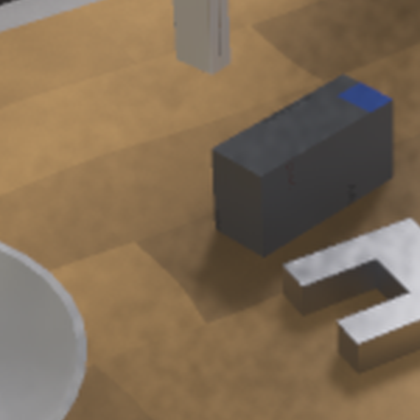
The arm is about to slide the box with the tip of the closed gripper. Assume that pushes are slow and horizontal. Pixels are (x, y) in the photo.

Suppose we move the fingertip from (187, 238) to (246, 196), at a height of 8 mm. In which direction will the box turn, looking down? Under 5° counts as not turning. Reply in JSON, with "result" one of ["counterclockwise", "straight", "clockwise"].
{"result": "clockwise"}
